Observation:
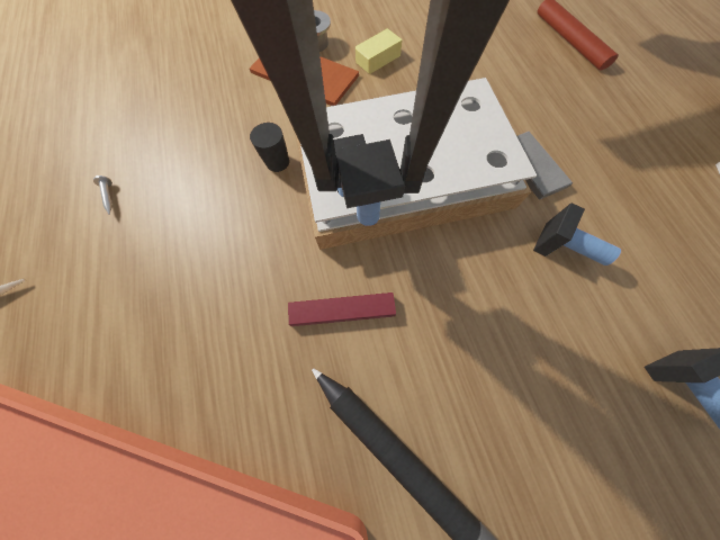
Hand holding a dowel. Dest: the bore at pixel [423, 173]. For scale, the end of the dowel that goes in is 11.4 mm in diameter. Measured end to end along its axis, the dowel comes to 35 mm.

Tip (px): (368, 215)
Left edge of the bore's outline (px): (412, 172)
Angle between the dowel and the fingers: 0.0°
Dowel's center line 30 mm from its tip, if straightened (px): (368, 175)
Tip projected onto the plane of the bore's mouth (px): (368, 223)
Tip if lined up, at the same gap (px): (426, 163)
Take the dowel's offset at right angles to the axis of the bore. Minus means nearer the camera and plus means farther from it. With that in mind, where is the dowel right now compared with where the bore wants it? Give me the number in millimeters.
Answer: -36.9 mm
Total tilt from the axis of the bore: 0.0°
